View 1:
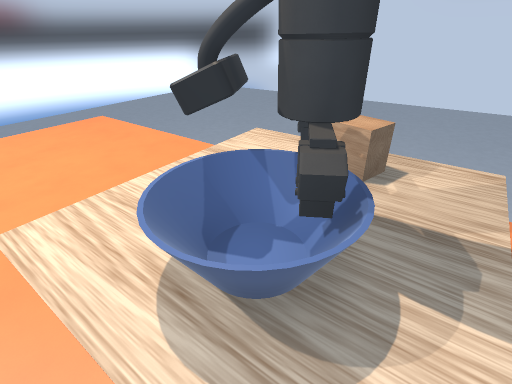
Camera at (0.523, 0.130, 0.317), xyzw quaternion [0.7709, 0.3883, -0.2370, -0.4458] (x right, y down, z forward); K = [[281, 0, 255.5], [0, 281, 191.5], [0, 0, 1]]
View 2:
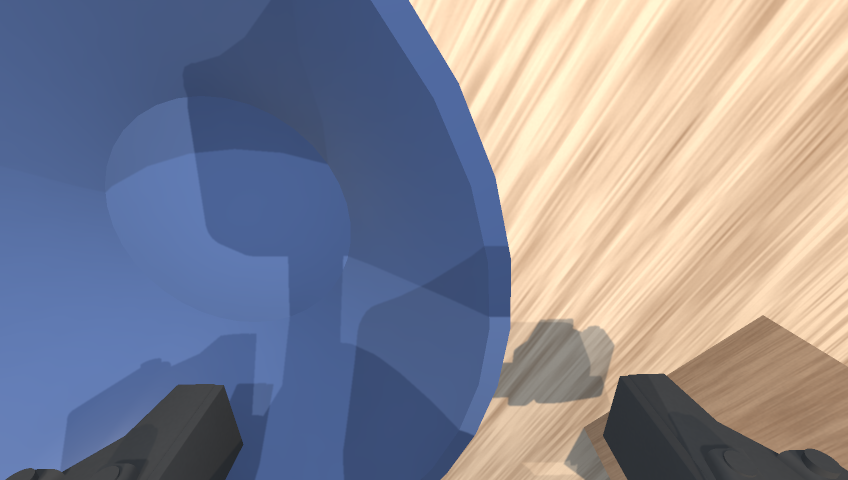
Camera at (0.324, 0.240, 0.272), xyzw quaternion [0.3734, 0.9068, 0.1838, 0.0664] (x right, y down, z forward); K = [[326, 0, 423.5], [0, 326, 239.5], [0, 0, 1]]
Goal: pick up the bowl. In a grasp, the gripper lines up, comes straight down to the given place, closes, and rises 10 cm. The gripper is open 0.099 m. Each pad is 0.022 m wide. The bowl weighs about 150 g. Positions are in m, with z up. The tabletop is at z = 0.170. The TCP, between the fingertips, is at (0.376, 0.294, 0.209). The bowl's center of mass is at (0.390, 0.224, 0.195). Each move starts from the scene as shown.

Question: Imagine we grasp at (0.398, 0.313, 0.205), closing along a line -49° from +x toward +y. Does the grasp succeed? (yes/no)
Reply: no

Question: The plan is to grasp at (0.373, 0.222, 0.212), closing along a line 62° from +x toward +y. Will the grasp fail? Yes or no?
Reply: Yes
